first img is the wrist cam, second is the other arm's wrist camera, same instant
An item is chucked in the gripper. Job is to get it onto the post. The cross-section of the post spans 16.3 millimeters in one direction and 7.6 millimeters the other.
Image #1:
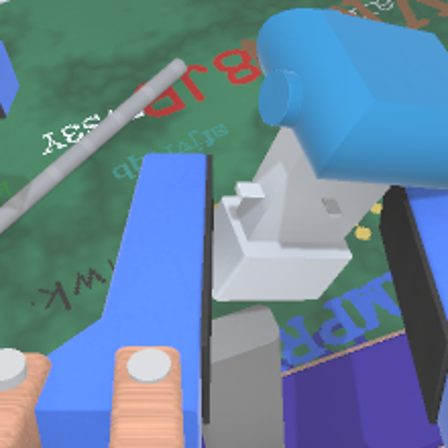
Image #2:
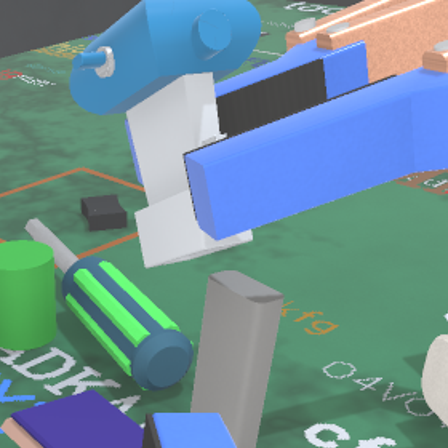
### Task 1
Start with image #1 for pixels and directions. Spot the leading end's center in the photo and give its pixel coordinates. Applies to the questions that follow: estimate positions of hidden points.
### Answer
x=256, y=271
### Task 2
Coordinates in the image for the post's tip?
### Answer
x=229, y=335
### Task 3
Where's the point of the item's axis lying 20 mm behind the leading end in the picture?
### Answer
x=313, y=192
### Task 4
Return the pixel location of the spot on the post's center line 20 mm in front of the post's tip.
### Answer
x=219, y=269
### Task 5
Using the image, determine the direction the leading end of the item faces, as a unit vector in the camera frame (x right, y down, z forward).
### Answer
[-0.41, 0.66, 0.63]
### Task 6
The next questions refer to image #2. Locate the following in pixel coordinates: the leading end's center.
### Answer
x=197, y=254
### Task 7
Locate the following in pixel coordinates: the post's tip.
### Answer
x=245, y=286
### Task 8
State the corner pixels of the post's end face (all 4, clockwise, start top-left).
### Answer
x=204, y=275, x=232, y=268, x=288, y=296, x=259, y=304
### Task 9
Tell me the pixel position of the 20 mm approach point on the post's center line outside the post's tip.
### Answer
x=261, y=186
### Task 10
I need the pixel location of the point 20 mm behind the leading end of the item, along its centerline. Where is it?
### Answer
x=178, y=154
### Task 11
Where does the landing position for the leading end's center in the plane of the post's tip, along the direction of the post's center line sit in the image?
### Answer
x=193, y=279
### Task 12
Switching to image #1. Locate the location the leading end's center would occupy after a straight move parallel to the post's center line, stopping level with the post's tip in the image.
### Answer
x=257, y=288
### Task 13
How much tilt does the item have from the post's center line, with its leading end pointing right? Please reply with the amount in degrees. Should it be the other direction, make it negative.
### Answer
-29
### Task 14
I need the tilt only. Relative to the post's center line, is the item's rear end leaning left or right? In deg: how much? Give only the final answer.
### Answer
Right, 29°
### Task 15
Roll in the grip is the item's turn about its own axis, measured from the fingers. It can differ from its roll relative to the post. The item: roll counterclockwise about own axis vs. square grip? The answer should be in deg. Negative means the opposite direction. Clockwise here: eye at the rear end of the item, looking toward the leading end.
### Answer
19
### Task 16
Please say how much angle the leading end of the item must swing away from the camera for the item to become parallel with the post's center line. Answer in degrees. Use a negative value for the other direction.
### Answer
6
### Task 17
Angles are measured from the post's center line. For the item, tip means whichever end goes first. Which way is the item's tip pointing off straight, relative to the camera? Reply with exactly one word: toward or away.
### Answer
toward
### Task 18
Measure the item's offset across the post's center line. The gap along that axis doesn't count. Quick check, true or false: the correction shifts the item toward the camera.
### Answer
True
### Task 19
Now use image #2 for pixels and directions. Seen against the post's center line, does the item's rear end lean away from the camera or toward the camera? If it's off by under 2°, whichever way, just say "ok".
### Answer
Away
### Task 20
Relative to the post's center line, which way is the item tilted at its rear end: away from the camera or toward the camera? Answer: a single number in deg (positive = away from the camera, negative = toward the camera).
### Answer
24
